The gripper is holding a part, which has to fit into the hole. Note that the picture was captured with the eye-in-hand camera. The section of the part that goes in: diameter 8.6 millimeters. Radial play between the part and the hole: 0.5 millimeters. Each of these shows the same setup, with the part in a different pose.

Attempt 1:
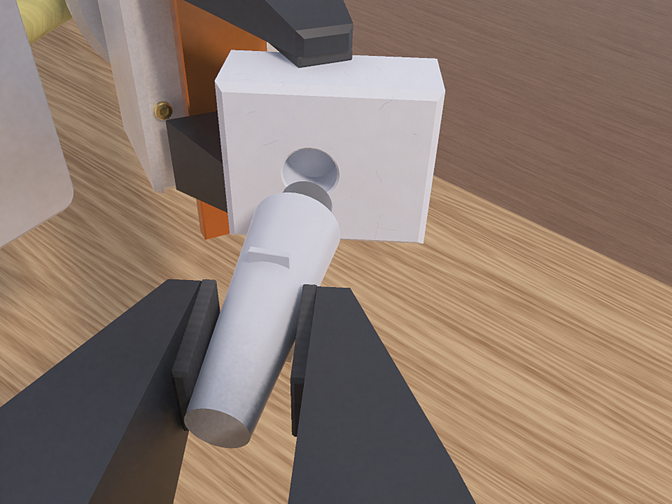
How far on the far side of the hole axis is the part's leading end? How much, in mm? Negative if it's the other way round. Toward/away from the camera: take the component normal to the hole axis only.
0

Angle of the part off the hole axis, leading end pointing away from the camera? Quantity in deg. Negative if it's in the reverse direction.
-5.8
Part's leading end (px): (307, 201)
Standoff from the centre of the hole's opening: 9 mm

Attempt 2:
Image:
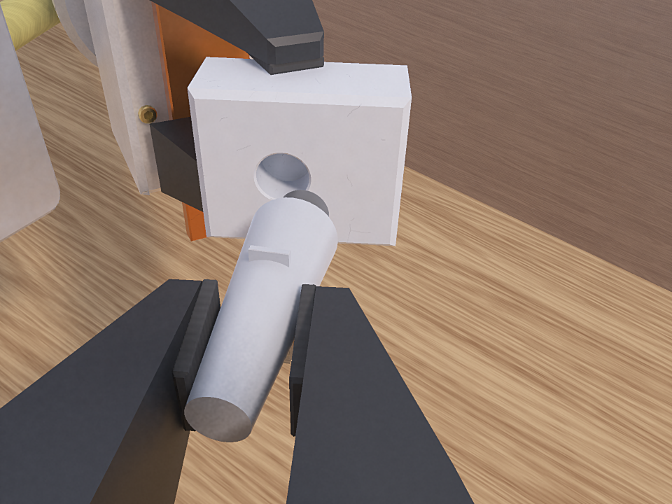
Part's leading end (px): (304, 211)
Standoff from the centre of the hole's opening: 10 mm

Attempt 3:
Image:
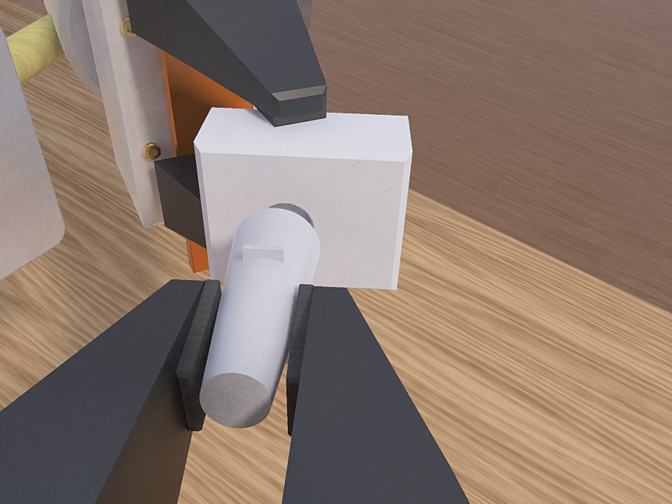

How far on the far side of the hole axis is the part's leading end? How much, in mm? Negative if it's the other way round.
-4

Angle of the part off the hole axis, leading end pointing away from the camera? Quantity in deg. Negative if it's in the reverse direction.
8.5
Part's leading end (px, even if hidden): (281, 228)
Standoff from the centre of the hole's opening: 7 mm

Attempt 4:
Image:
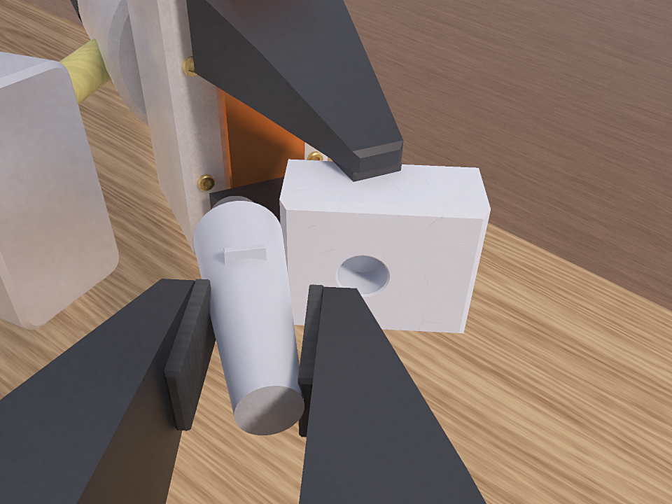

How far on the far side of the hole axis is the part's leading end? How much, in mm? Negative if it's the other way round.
-14

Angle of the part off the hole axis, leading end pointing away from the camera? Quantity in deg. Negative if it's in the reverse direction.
5.8
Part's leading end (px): (234, 217)
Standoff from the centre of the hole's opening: 6 mm

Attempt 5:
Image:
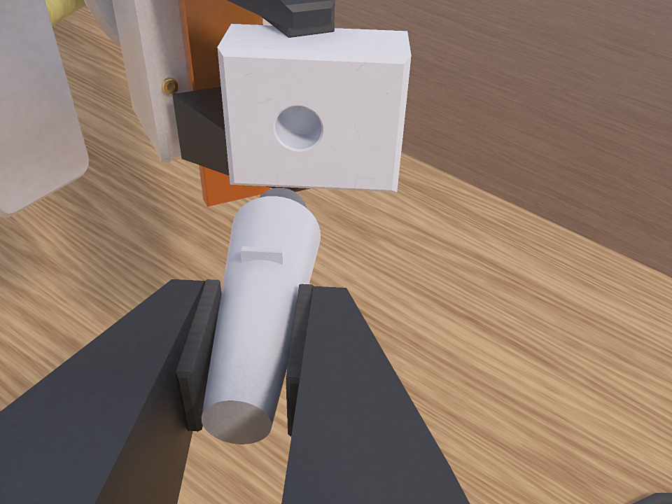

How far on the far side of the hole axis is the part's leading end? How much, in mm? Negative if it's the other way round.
0

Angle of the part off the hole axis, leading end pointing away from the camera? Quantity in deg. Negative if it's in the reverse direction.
0.0
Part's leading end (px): (281, 208)
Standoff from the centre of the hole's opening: 30 mm

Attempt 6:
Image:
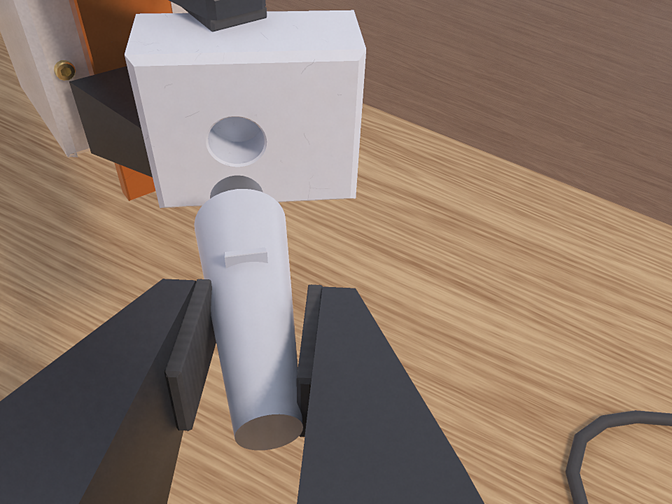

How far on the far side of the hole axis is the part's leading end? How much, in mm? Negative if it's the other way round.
3

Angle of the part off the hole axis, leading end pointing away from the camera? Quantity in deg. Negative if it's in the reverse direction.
0.7
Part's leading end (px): (236, 195)
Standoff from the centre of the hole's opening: 11 mm

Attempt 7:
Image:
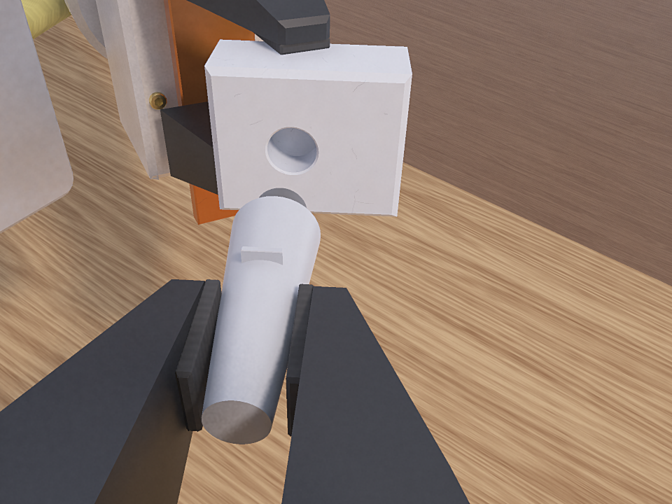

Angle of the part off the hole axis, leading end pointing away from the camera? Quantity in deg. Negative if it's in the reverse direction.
-0.4
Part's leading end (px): (281, 208)
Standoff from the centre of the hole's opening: 20 mm

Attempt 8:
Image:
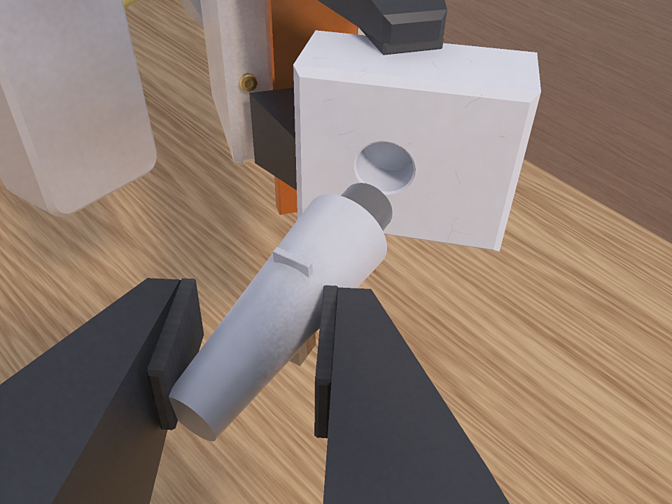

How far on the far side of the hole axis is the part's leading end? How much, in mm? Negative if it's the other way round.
2

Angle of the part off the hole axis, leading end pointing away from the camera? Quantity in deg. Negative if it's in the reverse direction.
-10.2
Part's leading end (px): (369, 204)
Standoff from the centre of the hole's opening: 8 mm
